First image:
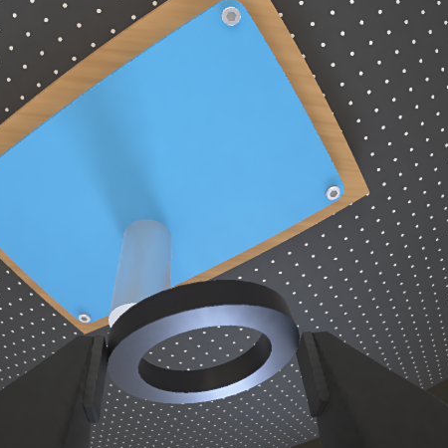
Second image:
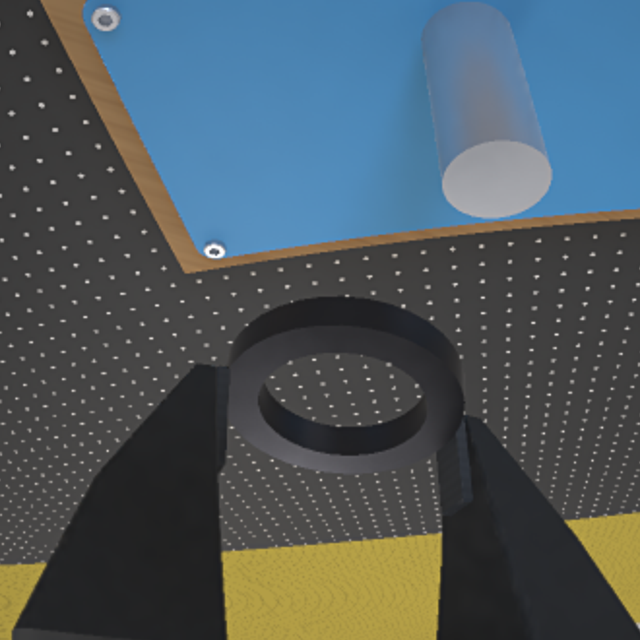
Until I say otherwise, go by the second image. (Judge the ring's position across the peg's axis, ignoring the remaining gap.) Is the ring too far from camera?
Yes
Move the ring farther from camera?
No
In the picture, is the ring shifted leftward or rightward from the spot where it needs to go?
It's shifted leftward.
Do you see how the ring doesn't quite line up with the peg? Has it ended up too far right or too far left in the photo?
It's ended up too far left.
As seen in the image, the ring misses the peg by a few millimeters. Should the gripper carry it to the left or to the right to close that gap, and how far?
To the right, 30.4 mm
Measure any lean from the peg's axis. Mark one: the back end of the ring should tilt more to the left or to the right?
right
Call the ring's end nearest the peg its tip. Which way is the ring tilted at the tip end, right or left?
Right
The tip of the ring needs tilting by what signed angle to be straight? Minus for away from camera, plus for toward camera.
+8.4°
